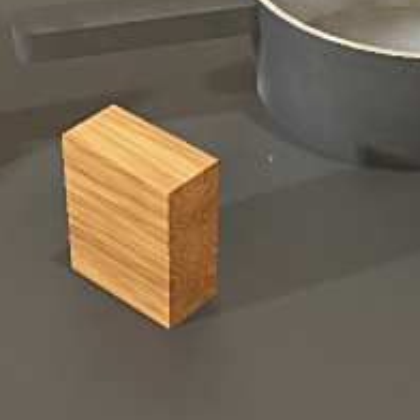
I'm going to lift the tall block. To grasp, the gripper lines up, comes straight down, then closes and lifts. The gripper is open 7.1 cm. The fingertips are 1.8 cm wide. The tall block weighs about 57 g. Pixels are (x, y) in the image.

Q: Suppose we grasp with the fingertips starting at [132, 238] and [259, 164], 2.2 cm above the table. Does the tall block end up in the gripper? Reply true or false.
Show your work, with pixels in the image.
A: Way in: a finger hits the tall block at [113, 137].
Answer: false
